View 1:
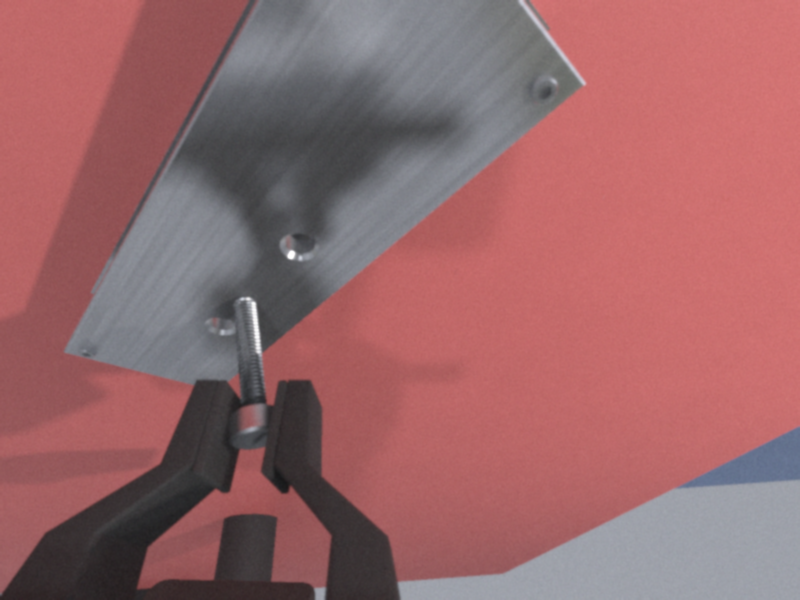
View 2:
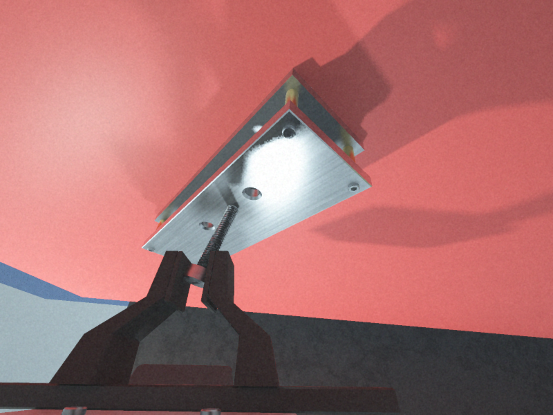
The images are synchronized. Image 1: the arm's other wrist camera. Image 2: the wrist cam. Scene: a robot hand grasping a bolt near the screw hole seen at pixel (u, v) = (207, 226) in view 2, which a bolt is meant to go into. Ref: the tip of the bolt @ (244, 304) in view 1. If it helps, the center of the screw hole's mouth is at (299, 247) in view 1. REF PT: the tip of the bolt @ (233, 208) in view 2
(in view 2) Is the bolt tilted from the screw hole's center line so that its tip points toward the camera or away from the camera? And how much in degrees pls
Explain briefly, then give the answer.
Tip at (233, 208)
30 mm back along its center line: (205, 262)
If it were straight, that would be at (219, 265)
The difference has a component of 2.1 px away from the camera
At about 0.88 px/mm, that's 2.1 / 0.88 = 2.4 mm
Its tail end leans asin(2.4 / 30) = 5° that way, so its tip points toward the camera
=> 5° toward
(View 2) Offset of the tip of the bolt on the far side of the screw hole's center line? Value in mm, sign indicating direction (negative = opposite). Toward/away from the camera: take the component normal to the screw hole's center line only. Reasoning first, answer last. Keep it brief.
View 2: tip at (233, 208), screw hole at (207, 226)
View 1: tip at (244, 304), screw hole at (299, 247)
Let g be the gap along the axis, d the offset away from view 2's camera, and s the offset to the right in view 2
s ≈ 10.9 mm
In view 2 it looks -11.8 mm out along the axis: 0.88 g + 0.48 d - 0.02 s = -11.8
In view 1 it looks 17.3 mm out along the axis: 0.73 g - 0.69 d - 0.06 s = 17.3
Solving: g = 0.7 mm, d = -25.3 mm
=> -25.3
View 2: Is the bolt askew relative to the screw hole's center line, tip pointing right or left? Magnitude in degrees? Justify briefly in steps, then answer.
Tip at (233, 208)
30 mm back along its center line: (205, 262)
If it were straight, that would be at (219, 265)
The difference has a component of 14.6 px left
At about 2.39 px/mm, that's 14.6 / 2.39 = 6.1 mm
Its tail end leans asin(6.1 / 30) = 12° that way, so its tip points right
=> 12° right
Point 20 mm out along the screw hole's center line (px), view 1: (292, 315)
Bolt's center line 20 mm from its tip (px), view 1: (250, 366)
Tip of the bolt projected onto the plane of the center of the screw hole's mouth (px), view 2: (233, 207)
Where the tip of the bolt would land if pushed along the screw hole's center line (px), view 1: (245, 301)
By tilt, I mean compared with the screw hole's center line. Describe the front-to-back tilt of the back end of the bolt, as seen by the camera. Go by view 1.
Leaning toward the camera
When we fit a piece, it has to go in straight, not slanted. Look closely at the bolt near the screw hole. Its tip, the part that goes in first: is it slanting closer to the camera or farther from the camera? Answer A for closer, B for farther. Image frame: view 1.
B
